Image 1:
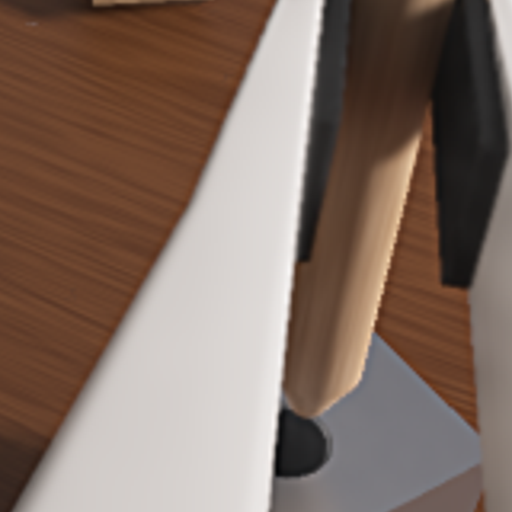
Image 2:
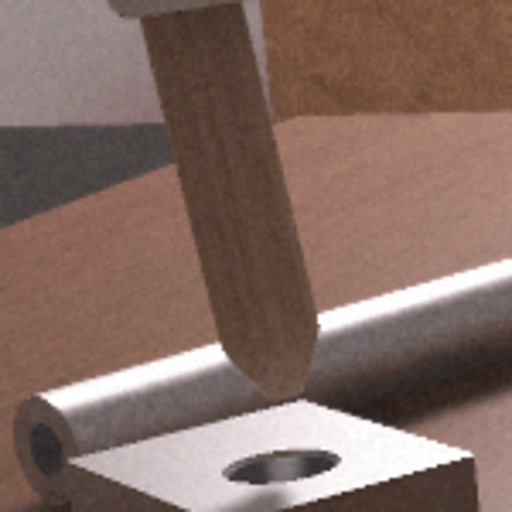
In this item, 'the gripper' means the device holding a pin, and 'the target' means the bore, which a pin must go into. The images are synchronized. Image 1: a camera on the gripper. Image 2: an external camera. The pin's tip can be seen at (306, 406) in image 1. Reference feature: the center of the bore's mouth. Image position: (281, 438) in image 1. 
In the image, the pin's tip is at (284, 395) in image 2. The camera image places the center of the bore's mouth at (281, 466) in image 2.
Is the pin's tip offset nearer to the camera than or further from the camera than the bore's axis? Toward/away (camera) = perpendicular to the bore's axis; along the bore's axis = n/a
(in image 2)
Further
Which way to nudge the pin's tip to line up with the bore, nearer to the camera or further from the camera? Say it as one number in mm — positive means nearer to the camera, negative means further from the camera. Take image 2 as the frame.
2
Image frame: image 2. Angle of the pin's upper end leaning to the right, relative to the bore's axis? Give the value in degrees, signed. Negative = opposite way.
-7
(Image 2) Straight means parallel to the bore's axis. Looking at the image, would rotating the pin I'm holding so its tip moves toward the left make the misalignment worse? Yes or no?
No
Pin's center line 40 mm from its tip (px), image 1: (376, 99)
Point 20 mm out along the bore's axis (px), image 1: (310, 319)
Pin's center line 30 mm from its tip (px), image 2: (215, 109)
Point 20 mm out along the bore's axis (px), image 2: (260, 274)
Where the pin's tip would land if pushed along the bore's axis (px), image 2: (292, 460)
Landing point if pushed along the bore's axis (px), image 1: (296, 445)
